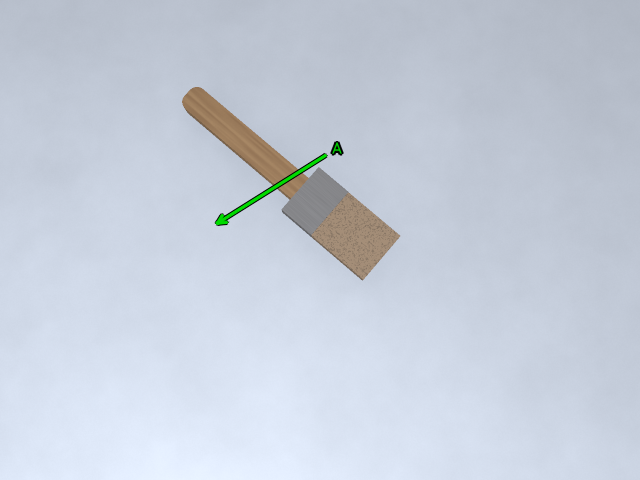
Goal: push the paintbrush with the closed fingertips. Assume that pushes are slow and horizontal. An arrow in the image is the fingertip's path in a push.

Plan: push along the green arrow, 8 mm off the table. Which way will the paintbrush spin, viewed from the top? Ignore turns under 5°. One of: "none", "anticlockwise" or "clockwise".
anticlockwise
